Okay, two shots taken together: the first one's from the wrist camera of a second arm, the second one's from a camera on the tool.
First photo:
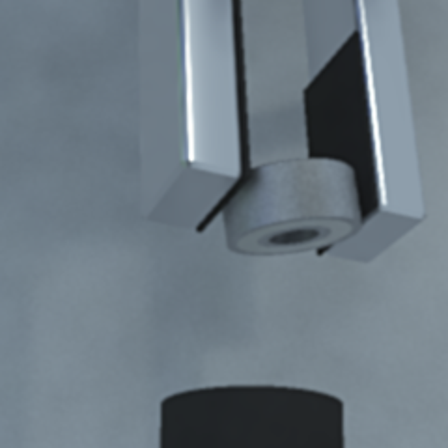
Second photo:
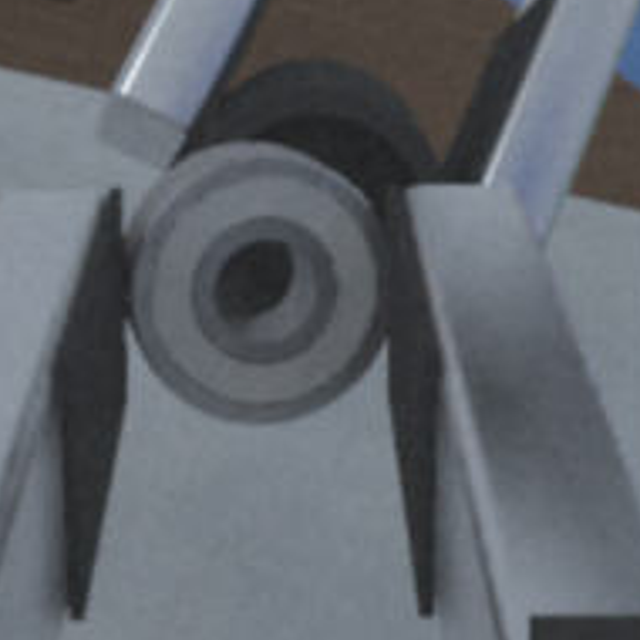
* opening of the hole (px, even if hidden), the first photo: [252, 406]
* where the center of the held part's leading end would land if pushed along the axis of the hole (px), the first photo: [295, 408]
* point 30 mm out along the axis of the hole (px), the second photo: [324, 300]
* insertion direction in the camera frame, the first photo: [0.00, 0.97, -0.26]
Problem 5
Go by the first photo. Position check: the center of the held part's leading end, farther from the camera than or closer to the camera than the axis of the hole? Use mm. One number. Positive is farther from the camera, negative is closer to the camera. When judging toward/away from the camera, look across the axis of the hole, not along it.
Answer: 1
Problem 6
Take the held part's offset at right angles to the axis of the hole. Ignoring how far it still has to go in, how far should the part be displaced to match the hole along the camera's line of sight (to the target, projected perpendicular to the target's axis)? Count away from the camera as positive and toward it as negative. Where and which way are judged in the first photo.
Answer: -1 mm
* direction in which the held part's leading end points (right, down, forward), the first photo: [0.14, 0.98, -0.13]
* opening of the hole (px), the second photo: [316, 221]
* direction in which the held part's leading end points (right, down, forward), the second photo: [-0.18, -0.03, 0.98]
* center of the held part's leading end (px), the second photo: [246, 269]
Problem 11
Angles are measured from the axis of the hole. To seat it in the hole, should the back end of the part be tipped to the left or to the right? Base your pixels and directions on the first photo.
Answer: right
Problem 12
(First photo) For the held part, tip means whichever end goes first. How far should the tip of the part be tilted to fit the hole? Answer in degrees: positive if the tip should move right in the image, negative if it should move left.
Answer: -8°
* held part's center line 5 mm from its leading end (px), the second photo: [257, 281]
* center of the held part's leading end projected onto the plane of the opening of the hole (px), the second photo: [252, 204]
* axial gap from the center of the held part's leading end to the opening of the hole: 27 mm
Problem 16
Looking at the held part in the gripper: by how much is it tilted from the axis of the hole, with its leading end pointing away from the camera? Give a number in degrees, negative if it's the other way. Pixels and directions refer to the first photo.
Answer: 7
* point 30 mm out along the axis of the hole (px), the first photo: [253, 214]
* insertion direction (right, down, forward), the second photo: [0.00, -0.08, 1.00]
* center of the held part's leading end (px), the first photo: [294, 237]
